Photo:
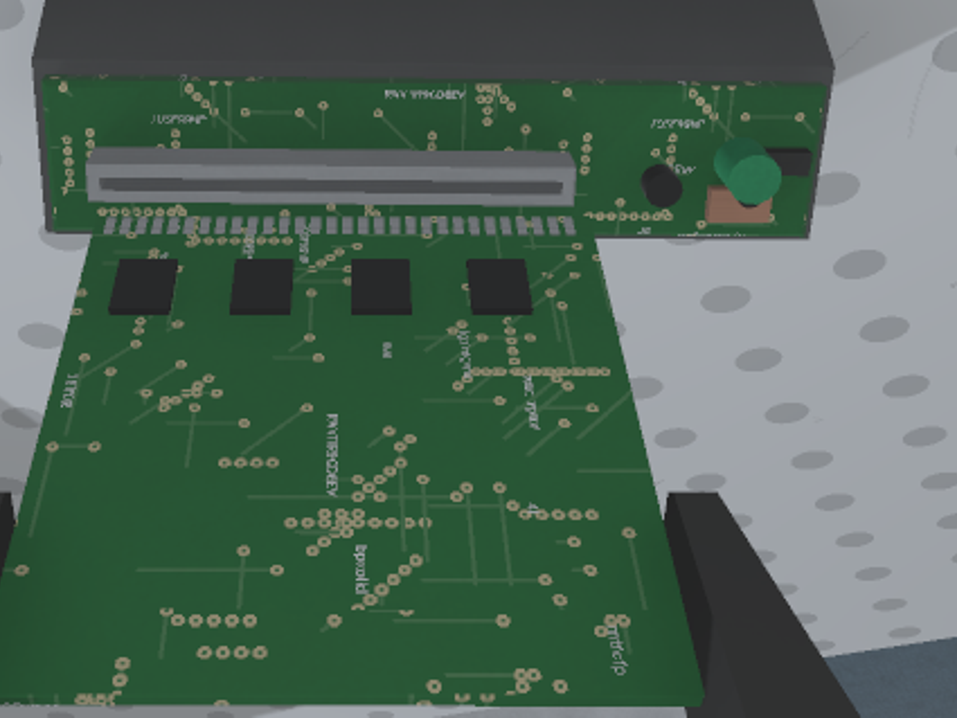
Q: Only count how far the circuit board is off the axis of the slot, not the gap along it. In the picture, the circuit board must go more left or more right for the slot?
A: More left

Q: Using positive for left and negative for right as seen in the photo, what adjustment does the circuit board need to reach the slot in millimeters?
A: +1.7 mm

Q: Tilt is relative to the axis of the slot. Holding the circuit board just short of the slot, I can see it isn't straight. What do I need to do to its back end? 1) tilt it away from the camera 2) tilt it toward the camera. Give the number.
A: 2

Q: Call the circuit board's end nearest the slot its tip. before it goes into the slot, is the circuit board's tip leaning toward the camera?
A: yes
